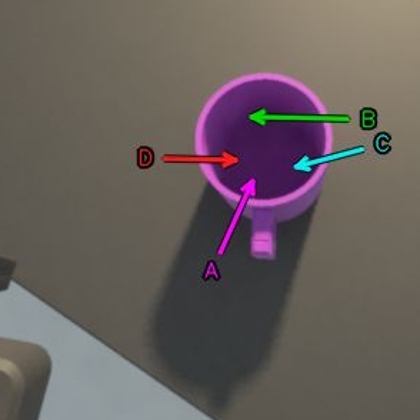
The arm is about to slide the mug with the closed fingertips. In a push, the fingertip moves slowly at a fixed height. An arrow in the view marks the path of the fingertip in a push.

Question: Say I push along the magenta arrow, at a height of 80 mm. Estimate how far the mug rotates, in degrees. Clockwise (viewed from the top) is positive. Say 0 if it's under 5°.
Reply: 0
